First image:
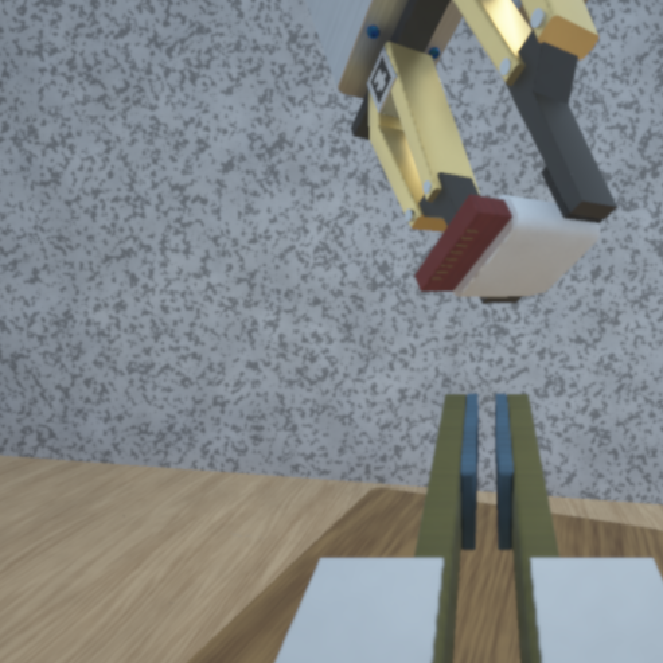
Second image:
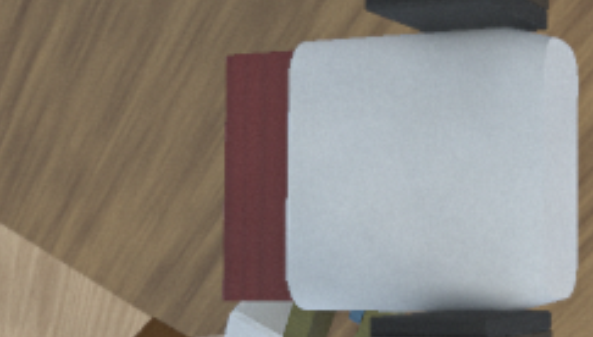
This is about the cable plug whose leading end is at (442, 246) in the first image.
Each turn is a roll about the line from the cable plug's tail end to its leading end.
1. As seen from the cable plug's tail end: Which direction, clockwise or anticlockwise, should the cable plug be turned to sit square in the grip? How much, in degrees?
Anticlockwise, 2°
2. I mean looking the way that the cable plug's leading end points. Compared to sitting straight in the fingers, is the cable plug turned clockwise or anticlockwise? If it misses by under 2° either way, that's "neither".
Clockwise
